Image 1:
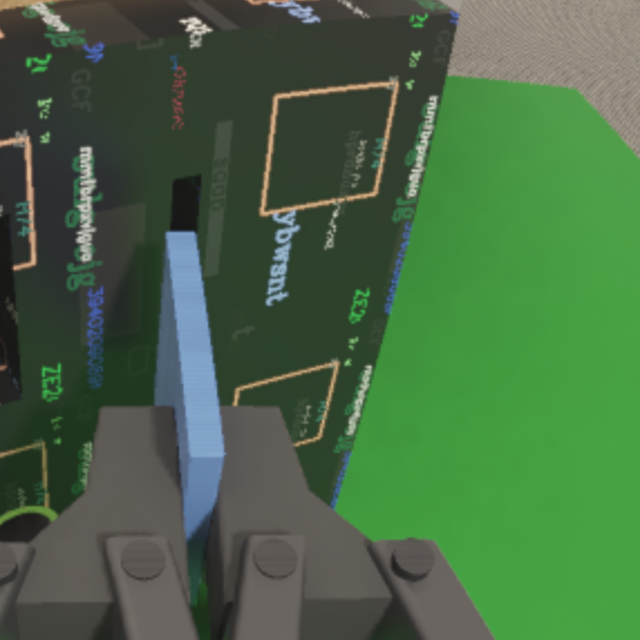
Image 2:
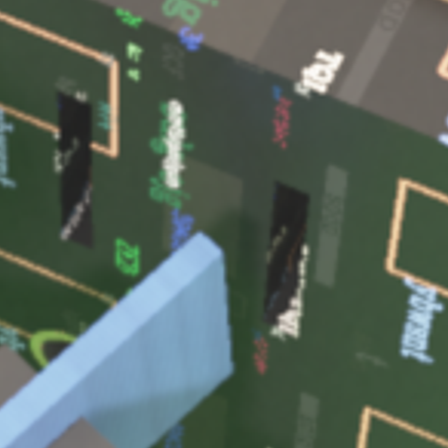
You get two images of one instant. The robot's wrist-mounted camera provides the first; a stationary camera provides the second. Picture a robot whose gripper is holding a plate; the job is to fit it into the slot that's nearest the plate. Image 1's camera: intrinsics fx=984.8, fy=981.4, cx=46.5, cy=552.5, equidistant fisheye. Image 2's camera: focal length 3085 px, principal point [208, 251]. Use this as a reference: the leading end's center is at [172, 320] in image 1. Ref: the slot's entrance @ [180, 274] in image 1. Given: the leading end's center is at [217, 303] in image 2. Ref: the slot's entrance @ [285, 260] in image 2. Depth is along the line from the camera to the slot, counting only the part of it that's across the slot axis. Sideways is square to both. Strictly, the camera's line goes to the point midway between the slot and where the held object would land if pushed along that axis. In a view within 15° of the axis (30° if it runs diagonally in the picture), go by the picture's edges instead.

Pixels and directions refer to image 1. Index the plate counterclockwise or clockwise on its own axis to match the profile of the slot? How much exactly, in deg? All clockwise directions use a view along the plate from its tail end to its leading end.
clockwise, 1 deg
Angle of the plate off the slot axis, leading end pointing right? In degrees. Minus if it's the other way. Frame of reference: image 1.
20
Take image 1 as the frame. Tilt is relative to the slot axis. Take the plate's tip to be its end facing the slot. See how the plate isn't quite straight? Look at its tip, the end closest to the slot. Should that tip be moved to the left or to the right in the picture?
Left
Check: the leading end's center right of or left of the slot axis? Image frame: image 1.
left
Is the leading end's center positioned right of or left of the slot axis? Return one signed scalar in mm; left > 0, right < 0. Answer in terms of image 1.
4.8
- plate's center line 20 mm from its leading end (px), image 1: [184, 432]
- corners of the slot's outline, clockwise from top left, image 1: [173, 179], [201, 174], [186, 355], [161, 361]
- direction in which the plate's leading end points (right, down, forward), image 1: [0.01, -0.85, 0.52]
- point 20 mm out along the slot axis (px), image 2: [212, 399]
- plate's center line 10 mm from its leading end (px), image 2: [154, 360]
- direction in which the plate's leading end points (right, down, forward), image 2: [0.72, -0.64, 0.28]
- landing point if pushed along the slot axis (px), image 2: [246, 249]
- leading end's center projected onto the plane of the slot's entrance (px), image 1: [149, 287]
